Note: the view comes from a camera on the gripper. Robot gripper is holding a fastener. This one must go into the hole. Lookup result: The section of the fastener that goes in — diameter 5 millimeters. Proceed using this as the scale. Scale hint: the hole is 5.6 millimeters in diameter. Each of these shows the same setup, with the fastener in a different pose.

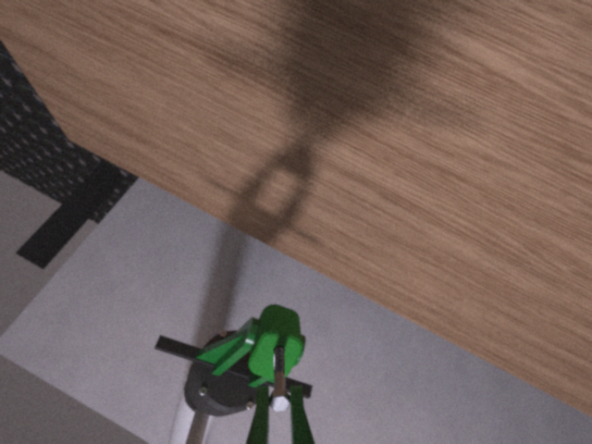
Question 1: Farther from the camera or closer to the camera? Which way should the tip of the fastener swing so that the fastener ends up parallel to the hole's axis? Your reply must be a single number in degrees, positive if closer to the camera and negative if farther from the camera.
0
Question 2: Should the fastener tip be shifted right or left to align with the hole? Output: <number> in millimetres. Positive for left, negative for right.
0
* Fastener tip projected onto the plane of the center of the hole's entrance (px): (279, 350)
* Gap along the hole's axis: 1 mm

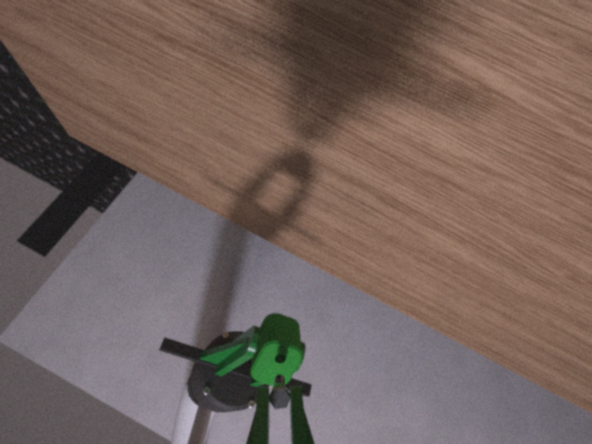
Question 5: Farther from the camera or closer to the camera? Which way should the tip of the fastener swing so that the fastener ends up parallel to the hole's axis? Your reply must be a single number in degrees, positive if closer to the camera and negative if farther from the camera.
32
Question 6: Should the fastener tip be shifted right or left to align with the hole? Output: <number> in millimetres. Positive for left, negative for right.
0
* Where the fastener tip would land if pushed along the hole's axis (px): (279, 365)
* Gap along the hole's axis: 10 mm

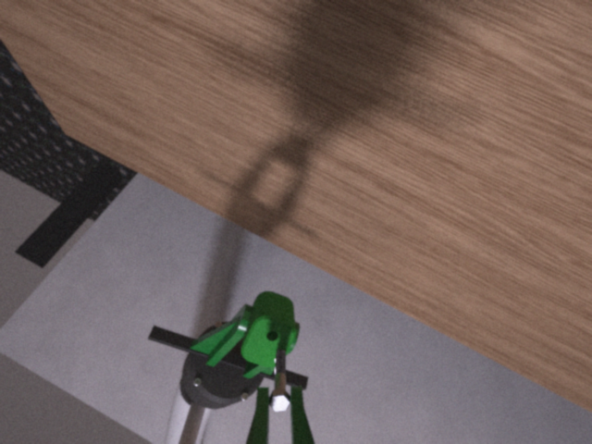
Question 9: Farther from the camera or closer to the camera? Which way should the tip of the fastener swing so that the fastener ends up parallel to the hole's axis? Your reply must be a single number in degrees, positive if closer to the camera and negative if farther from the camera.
3
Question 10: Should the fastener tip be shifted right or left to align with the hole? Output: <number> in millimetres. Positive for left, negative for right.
4
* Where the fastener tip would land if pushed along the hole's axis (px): (280, 352)
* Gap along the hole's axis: 1 mm

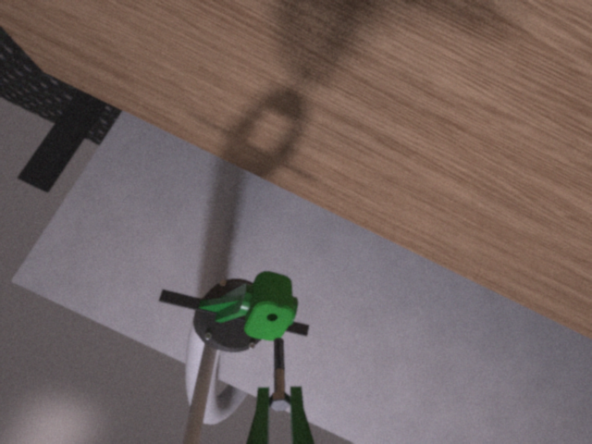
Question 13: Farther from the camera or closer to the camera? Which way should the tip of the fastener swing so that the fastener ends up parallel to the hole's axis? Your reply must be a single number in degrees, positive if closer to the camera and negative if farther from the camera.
0
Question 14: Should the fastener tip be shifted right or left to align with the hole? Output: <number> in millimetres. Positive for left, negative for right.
3
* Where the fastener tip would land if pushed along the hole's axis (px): (278, 315)
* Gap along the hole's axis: 16 mm

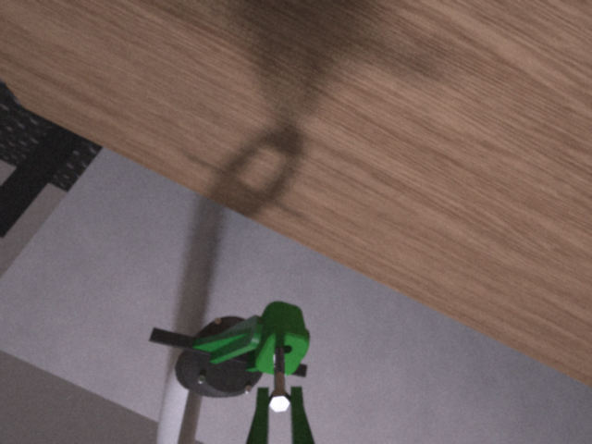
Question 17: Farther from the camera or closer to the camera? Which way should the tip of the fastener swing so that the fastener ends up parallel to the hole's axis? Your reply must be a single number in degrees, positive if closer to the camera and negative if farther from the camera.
7
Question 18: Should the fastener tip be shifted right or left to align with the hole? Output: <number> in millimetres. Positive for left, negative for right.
-4
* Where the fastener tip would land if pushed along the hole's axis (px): (279, 350)
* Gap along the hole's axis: 0 mm

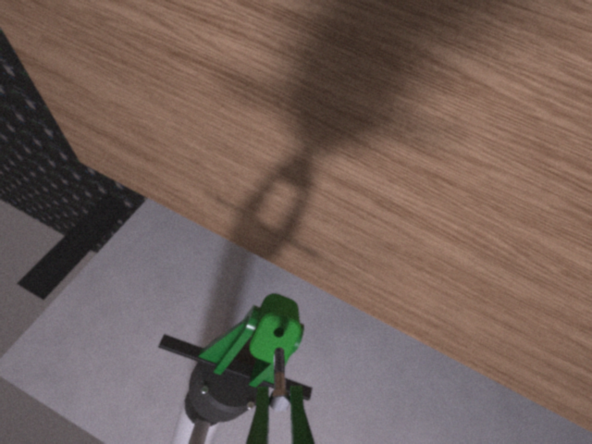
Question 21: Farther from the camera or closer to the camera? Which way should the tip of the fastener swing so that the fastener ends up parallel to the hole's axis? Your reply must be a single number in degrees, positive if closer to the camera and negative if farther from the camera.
-5
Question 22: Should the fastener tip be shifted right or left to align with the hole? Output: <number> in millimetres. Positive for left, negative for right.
0
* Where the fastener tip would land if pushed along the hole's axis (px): (279, 338)
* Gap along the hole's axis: 11 mm
